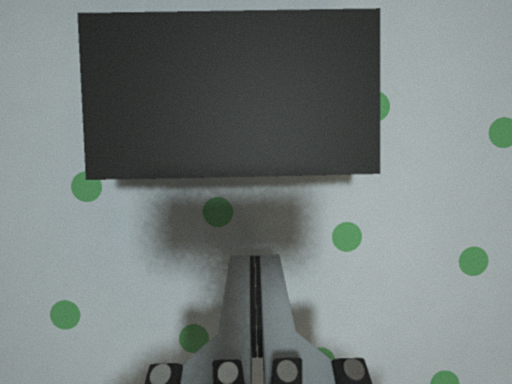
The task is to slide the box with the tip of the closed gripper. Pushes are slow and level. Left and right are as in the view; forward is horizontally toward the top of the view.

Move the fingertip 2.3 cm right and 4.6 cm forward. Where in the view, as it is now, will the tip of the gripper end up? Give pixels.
(322, 139)

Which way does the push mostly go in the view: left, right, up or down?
up

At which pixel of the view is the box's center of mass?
(234, 104)

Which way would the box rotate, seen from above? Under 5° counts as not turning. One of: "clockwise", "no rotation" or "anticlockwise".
anticlockwise
